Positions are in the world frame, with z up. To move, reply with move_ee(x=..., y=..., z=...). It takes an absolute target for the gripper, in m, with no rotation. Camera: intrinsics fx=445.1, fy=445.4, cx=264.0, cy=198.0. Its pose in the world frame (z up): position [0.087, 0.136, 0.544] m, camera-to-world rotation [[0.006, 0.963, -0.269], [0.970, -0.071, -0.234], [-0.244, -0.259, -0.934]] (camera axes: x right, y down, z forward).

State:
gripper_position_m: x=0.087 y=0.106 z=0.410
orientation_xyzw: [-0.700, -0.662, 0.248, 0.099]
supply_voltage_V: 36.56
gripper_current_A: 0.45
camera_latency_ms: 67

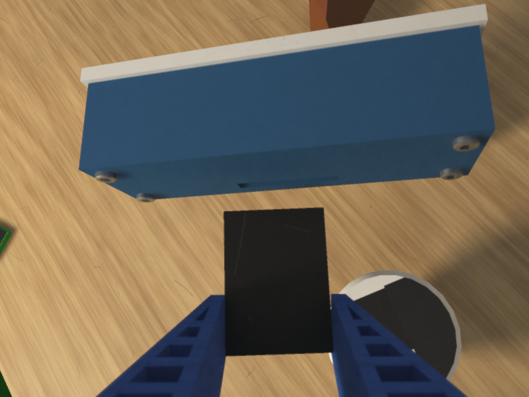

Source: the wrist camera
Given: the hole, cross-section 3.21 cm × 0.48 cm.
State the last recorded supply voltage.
36.56 V
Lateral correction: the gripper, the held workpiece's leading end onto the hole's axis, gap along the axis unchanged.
move_ee(x=0.087, y=0.110, z=0.408)
